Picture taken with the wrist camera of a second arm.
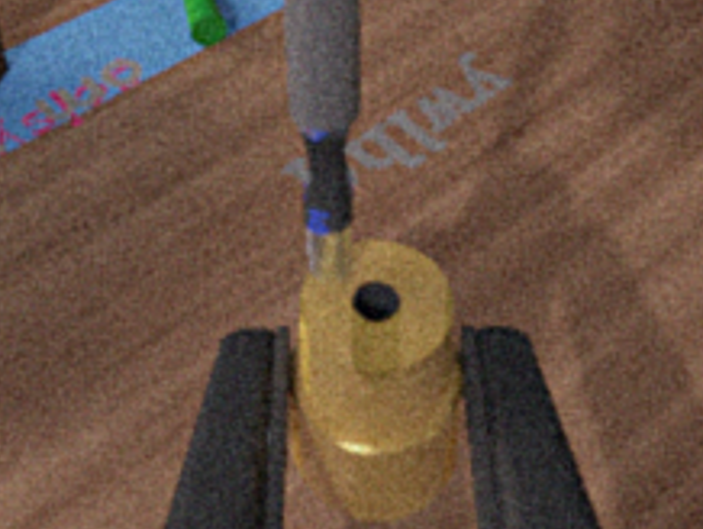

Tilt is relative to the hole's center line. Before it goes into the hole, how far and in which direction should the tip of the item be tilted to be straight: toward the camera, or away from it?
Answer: 2° away from the camera

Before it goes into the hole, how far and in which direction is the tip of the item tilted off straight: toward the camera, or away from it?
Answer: 2° toward the camera

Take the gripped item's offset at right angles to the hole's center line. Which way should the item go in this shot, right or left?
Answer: It should go right.

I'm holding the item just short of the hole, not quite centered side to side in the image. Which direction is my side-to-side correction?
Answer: Rightward.

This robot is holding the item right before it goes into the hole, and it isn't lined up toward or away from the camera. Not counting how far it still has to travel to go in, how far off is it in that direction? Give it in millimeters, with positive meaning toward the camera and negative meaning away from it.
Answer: -3.2 mm
